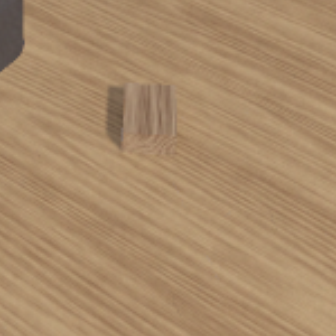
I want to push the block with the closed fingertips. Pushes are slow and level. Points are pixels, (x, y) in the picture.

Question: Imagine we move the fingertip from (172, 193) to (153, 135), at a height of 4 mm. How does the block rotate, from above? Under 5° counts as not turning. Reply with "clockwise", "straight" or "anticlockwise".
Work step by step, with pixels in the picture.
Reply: In the picture, it goes mostly up.
The center of mass is at (149, 118).
The push's line passes through the center of mass.
Pushing up, through the center of mass, slides it with almost no turn.
Answer: straight
